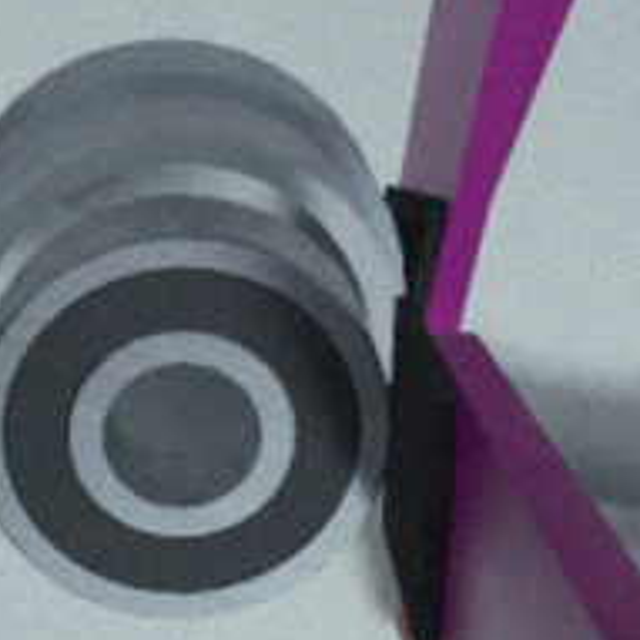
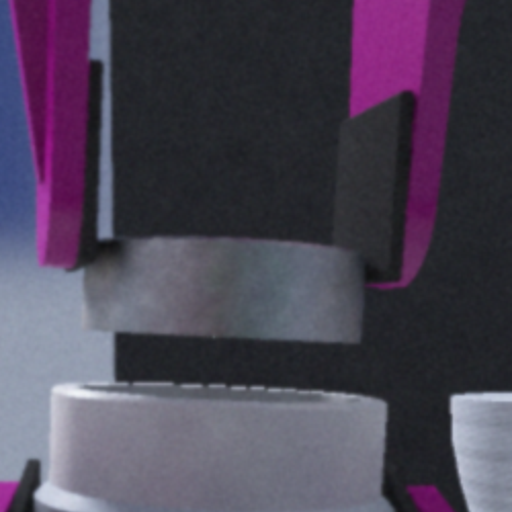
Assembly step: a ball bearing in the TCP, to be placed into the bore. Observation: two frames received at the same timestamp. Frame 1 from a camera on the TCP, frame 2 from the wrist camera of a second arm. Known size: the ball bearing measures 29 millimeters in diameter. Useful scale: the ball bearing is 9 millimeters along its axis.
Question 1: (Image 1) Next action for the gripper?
It's lined up and straight, so slide it straight in.
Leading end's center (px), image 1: (178, 384)
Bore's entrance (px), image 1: (175, 353)
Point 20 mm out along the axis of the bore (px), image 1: (183, 469)
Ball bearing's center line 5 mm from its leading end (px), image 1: (180, 413)
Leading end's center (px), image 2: (220, 336)
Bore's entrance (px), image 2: (218, 392)
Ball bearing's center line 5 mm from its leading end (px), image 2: (223, 288)
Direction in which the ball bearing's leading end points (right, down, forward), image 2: [-0.05, 0.99, 0.13]
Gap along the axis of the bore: 5.8 mm
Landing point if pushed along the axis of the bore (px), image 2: (218, 392)
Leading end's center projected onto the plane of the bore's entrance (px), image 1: (176, 354)
